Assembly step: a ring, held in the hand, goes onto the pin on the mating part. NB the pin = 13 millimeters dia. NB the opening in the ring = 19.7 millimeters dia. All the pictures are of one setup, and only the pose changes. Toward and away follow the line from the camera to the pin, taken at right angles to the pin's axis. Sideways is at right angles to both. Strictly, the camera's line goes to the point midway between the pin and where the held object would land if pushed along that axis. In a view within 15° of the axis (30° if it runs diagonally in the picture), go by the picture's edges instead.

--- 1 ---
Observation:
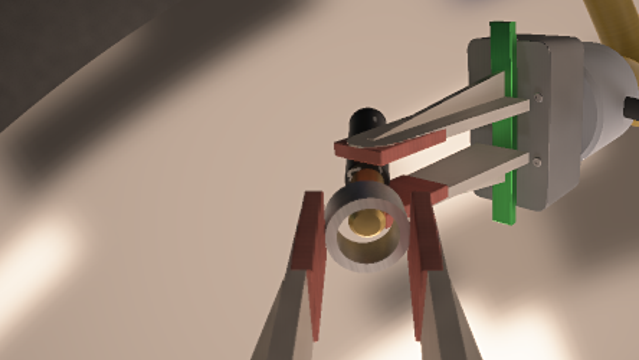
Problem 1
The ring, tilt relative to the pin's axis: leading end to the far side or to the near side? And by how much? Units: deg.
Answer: far side, 6 degrees
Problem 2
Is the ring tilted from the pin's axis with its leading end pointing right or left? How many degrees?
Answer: left, 6 degrees
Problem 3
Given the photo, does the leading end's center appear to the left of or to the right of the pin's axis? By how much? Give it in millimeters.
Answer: left, 0.9 mm
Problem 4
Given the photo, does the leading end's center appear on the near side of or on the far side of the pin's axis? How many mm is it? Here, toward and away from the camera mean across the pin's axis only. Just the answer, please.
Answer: near side, 6.0 mm
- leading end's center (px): [364, 217]
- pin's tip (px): [367, 224]
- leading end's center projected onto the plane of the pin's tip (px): [364, 210]
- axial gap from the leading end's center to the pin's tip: 4.1 mm

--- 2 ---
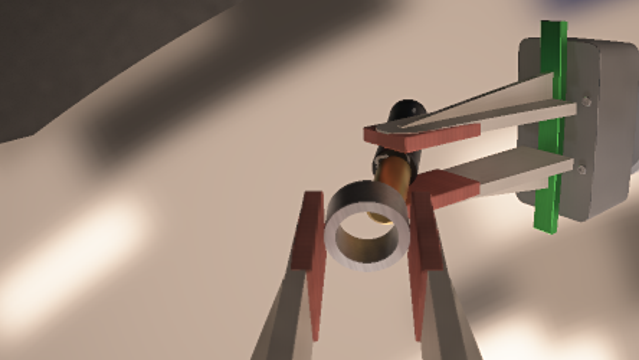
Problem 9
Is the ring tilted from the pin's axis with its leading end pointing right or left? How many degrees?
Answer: left, 9 degrees
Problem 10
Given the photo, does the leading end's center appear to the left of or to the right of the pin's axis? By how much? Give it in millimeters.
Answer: left, 4.9 mm
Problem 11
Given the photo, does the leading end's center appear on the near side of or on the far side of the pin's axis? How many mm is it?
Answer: far side, 1.4 mm
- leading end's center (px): [367, 215]
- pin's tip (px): [383, 211]
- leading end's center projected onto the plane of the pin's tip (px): [368, 210]
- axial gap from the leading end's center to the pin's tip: 3.0 mm

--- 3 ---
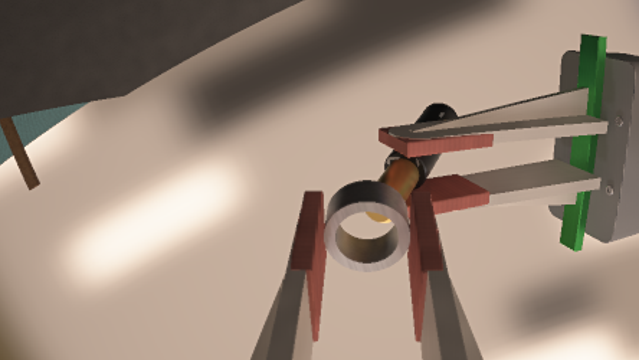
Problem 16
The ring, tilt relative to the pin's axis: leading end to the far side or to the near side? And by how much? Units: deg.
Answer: far side, 11 degrees
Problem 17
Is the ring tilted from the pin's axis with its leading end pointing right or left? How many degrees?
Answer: left, 19 degrees
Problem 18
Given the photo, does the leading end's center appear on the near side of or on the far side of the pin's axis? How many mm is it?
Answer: near side, 4.8 mm
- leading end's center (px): [367, 215]
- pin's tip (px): [377, 210]
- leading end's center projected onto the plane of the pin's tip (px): [379, 198]
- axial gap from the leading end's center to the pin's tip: 11.1 mm

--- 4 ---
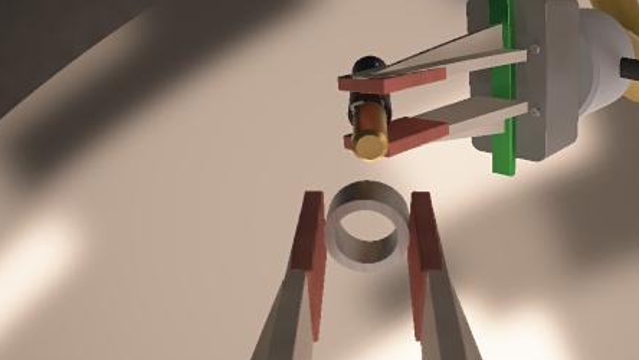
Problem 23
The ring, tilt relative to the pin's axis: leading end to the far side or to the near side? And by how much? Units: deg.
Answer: far side, 3 degrees
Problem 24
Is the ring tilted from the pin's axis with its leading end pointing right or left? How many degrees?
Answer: right, 4 degrees
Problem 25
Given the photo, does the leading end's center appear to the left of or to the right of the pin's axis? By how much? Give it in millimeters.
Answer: left, 0.3 mm
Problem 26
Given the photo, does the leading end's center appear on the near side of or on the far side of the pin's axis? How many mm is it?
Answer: far side, 14.3 mm
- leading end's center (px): [368, 216]
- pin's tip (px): [369, 147]
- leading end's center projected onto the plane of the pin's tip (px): [368, 182]
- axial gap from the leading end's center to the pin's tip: 21.9 mm

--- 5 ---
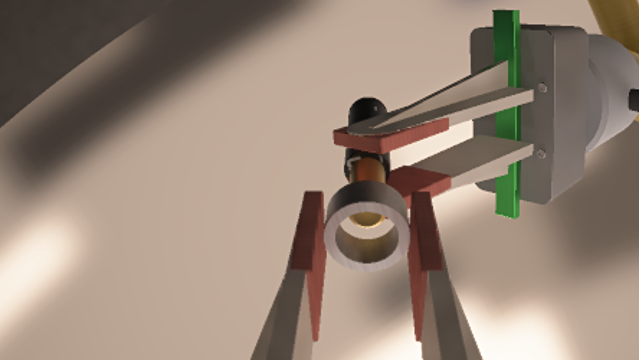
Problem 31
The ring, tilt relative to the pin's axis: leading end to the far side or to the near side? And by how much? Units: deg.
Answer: 0 degrees
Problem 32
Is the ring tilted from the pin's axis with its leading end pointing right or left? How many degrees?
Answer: 0 degrees
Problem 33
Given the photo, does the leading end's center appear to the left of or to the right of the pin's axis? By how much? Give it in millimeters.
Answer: 0.0 mm
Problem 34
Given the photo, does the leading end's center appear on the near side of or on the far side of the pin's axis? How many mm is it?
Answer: 0.0 mm
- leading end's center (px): [367, 215]
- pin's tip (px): [367, 214]
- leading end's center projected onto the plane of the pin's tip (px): [367, 214]
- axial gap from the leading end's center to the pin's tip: 0.2 mm

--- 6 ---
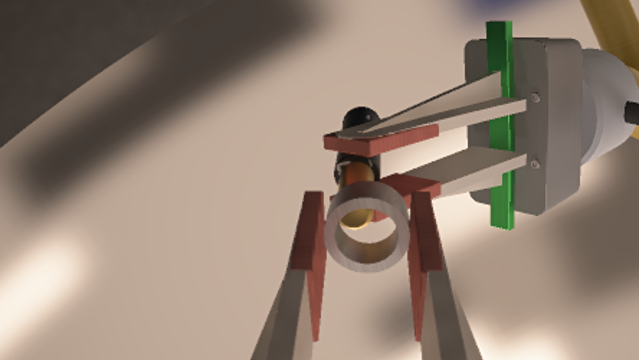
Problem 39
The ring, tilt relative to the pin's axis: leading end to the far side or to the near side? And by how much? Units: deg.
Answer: far side, 3 degrees
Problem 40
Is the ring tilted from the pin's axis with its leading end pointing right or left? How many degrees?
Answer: right, 1 degree
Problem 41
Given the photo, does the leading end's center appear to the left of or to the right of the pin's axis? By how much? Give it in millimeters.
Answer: right, 4.8 mm
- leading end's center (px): [368, 217]
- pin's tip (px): [353, 215]
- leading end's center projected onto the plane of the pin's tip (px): [368, 215]
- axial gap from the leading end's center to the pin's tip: 1.0 mm
